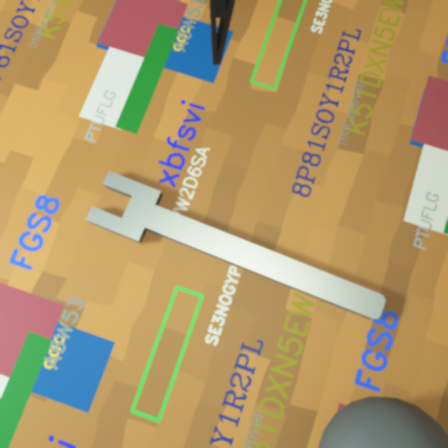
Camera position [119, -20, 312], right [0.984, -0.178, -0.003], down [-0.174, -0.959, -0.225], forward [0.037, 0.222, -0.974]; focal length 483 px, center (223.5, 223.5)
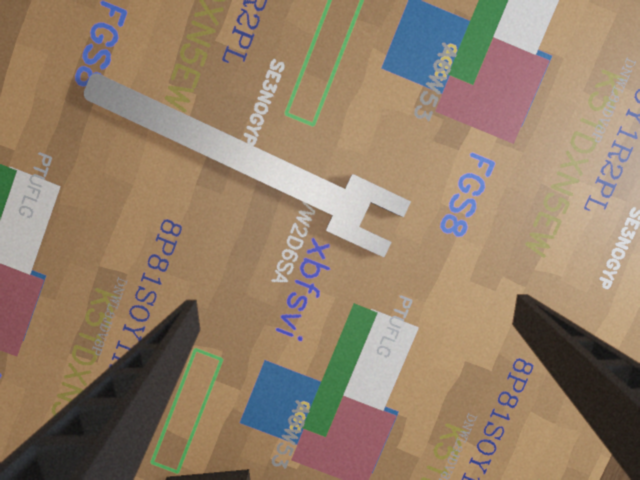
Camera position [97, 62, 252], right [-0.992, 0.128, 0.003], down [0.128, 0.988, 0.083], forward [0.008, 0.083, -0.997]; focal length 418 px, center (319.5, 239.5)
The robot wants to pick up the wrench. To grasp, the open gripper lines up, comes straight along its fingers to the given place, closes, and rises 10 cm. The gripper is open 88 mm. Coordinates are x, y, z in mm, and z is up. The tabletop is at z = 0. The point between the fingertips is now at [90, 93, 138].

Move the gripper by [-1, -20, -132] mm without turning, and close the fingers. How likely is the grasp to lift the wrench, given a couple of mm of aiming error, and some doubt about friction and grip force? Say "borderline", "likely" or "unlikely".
likely

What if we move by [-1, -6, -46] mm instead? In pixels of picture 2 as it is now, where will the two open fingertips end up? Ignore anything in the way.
[232, 268] and [459, 264]

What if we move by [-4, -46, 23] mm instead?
[155, 130] and [564, 123]
